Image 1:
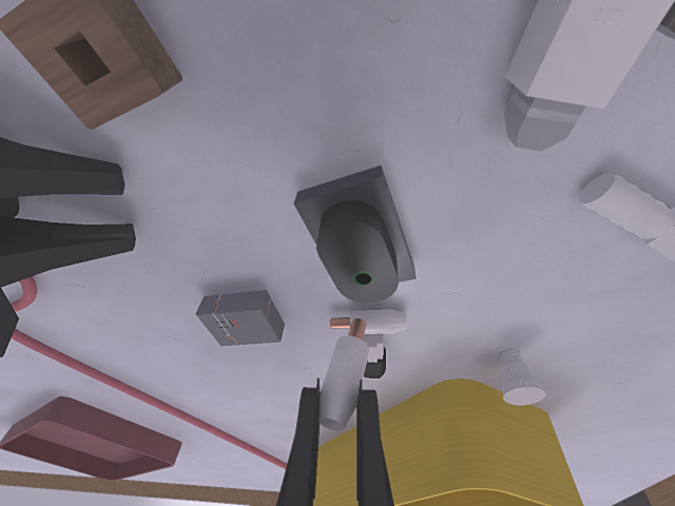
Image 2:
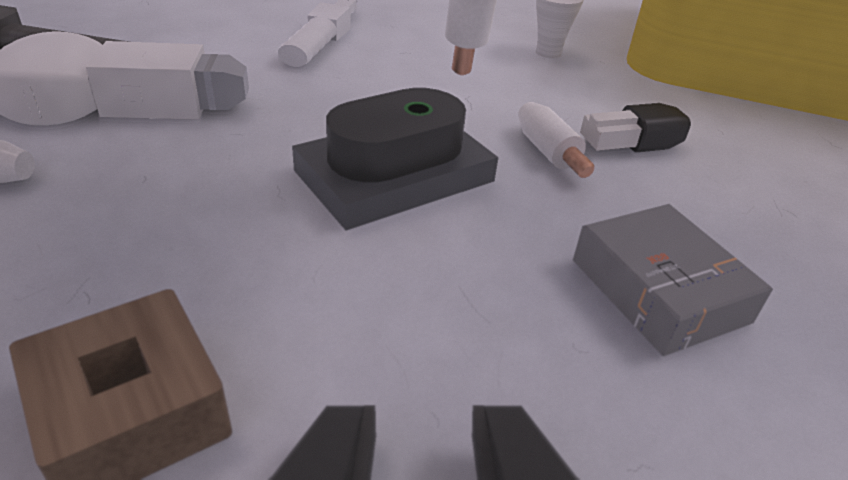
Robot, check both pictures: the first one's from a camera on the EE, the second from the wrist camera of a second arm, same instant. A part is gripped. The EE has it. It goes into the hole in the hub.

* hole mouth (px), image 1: (363, 278)
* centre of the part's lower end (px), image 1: (359, 321)
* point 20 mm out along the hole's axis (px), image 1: (362, 322)
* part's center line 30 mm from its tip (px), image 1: (338, 398)
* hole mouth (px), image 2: (418, 108)
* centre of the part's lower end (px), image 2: (461, 71)
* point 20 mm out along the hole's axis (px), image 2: (423, 39)
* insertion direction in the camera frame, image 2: [-0.07, 0.77, 0.63]
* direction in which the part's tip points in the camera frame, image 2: [-0.09, 0.64, 0.76]
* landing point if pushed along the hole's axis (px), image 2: (457, 108)
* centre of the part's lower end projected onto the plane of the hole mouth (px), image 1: (360, 298)
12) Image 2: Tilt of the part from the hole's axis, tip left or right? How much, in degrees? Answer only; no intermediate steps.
left, 2°
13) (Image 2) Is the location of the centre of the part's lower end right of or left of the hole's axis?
right
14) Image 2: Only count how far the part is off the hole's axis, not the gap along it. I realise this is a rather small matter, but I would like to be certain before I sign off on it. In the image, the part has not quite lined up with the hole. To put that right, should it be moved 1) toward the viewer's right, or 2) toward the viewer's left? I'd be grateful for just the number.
2
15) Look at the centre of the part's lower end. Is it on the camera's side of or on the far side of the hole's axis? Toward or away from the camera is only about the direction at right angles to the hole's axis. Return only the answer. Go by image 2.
far side
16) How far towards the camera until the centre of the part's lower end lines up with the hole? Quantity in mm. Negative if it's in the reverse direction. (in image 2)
2.3
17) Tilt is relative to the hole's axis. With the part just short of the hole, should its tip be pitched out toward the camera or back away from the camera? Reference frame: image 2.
Out toward the camera
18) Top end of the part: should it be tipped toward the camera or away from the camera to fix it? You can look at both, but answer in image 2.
away
